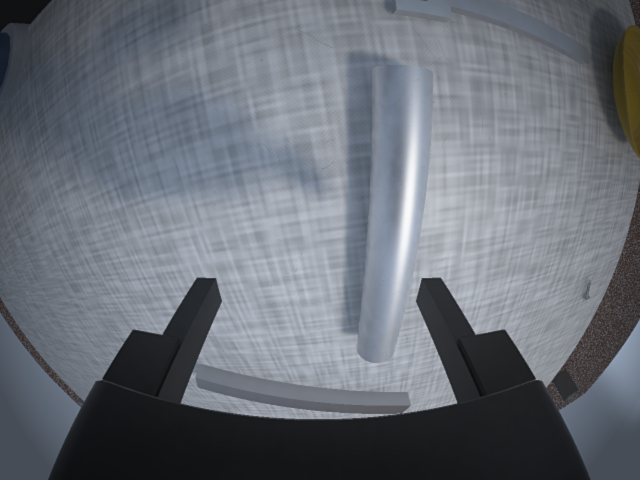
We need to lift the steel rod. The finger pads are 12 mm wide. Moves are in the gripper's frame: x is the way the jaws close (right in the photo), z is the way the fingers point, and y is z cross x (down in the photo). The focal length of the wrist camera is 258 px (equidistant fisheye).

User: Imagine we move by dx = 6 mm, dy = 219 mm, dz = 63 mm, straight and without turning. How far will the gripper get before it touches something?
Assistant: About 195 mm

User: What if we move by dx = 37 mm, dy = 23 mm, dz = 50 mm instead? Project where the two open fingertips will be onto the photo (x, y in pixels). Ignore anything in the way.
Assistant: (311, 269) and (438, 267)

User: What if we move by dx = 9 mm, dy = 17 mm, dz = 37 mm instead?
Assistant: (262, 273) and (407, 272)
